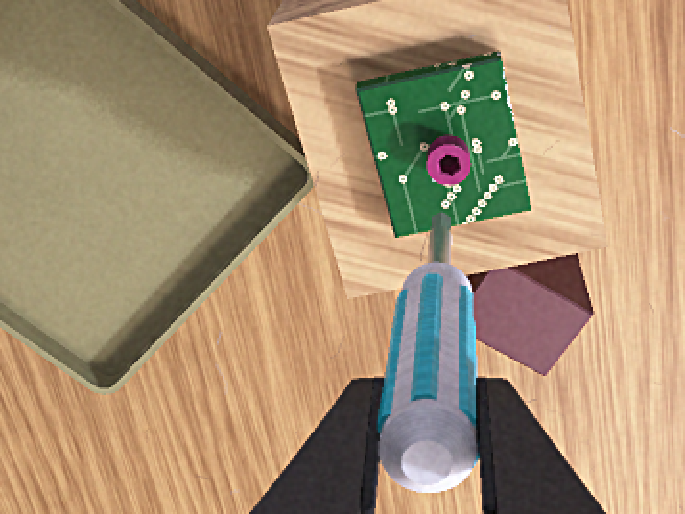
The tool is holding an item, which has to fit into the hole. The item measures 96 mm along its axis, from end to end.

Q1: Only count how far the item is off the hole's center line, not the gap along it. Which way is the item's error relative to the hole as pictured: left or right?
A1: Left

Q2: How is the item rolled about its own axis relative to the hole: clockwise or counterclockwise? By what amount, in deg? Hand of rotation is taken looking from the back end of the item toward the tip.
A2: 15° clockwise

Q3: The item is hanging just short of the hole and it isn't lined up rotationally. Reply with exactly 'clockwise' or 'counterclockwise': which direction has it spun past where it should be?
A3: clockwise

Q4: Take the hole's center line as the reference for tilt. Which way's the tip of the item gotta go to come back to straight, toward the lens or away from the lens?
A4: Toward

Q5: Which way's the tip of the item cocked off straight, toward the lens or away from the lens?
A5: Away

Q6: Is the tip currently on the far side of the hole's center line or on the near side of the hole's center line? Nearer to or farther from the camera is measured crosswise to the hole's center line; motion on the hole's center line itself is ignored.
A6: far side

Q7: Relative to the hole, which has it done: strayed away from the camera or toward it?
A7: away

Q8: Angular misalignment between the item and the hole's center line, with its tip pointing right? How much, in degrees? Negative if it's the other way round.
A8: 1
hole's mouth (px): [448, 165]
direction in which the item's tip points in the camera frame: [0.02, -0.34, 0.94]
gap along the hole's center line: 25.8 mm
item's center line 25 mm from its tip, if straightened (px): [441, 275]
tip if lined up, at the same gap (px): [450, 209]
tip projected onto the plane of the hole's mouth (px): [440, 176]
